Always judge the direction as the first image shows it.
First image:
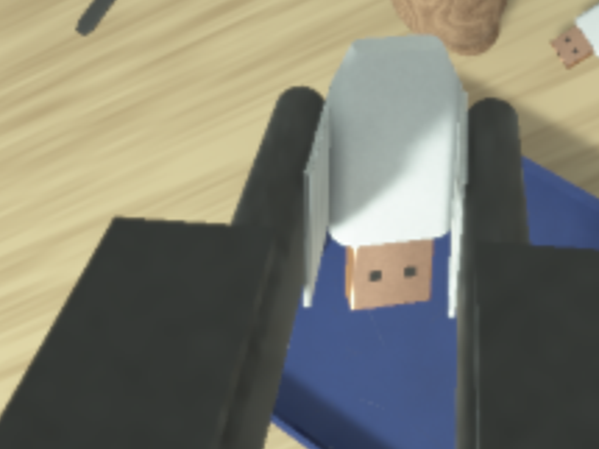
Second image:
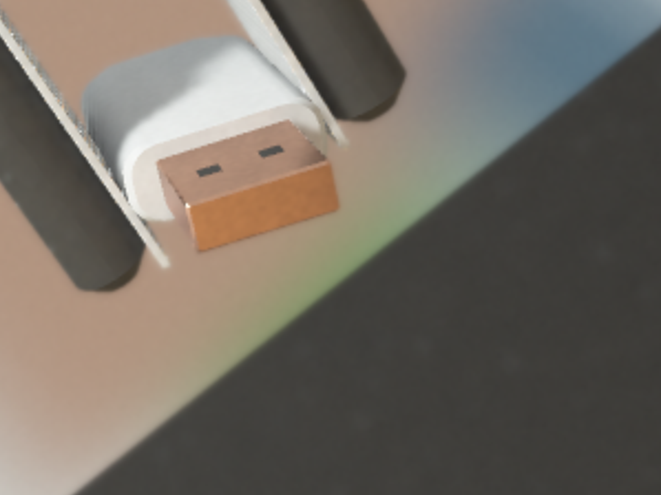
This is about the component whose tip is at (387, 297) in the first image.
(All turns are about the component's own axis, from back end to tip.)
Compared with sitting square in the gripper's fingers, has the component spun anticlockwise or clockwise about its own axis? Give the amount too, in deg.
Anticlockwise, 18 deg

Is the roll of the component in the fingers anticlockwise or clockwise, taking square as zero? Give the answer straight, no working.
Anticlockwise
